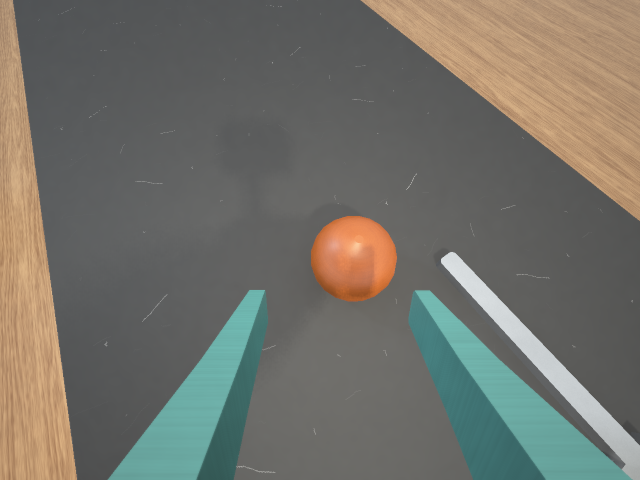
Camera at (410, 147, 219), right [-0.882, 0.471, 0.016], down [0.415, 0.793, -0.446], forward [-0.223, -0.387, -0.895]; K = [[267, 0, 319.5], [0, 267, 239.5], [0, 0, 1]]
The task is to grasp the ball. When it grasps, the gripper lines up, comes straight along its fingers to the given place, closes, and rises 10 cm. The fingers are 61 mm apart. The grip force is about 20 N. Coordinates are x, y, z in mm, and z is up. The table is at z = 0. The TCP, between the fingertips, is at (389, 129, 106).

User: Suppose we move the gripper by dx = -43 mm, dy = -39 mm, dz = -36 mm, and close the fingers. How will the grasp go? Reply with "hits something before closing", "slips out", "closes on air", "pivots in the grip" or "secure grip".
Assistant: closes on air

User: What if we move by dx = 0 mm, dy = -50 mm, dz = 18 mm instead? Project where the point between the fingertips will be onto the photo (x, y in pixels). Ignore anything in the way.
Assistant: (284, 193)

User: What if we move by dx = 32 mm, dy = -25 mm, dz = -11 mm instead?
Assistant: (252, 295)

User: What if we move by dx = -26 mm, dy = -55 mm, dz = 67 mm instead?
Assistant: (339, 52)

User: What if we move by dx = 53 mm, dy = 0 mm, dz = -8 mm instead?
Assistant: (224, 371)

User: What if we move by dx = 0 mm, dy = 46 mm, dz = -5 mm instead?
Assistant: (398, 417)

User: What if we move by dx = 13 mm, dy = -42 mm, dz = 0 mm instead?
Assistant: (272, 239)

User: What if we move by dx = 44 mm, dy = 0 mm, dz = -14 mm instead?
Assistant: (249, 359)

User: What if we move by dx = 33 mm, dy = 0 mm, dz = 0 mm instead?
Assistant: (268, 344)
